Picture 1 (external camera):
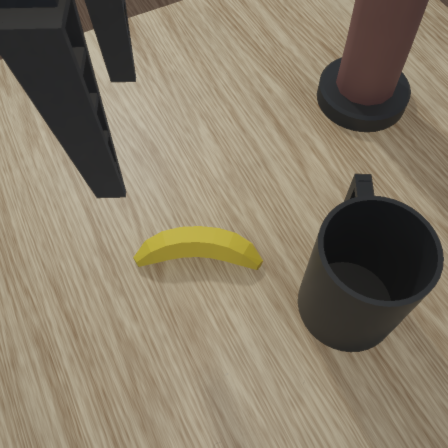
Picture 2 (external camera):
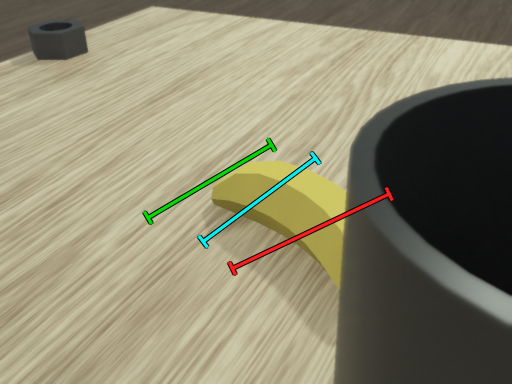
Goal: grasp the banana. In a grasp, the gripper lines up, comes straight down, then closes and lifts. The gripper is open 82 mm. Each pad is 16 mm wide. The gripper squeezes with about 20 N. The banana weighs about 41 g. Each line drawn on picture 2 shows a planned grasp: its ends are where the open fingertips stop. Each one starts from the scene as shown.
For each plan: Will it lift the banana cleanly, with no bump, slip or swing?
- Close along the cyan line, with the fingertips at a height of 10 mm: Yes
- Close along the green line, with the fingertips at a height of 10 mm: No
